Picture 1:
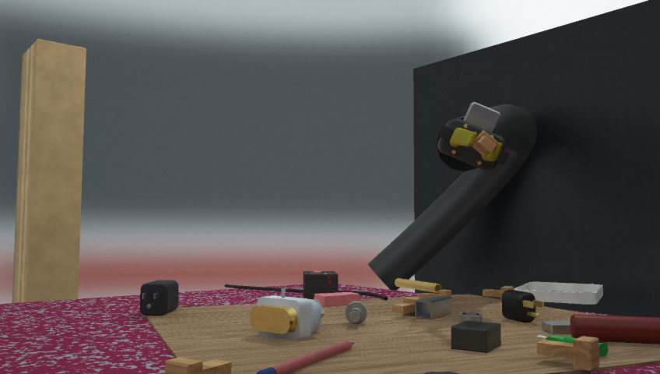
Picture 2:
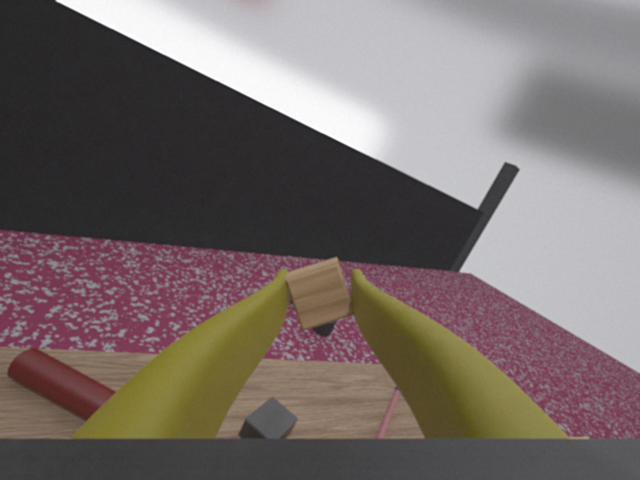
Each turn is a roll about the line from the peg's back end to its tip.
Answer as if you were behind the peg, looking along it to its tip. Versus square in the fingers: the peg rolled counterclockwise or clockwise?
counterclockwise

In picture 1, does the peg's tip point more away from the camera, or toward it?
toward

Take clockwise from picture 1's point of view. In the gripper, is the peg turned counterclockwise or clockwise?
clockwise

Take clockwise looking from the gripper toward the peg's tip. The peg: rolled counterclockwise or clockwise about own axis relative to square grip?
counterclockwise

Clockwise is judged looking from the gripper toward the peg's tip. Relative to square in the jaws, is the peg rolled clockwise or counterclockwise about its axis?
counterclockwise
